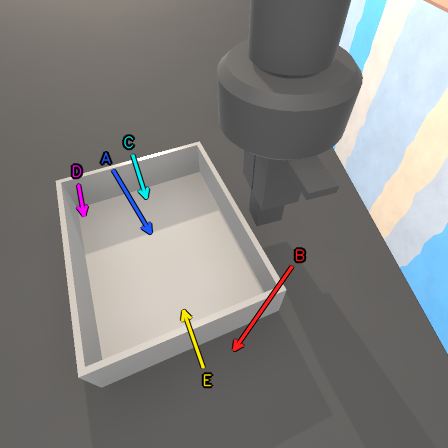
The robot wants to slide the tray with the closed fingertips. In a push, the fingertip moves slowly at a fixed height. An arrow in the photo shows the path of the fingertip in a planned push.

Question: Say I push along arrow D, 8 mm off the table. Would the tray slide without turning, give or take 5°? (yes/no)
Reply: no
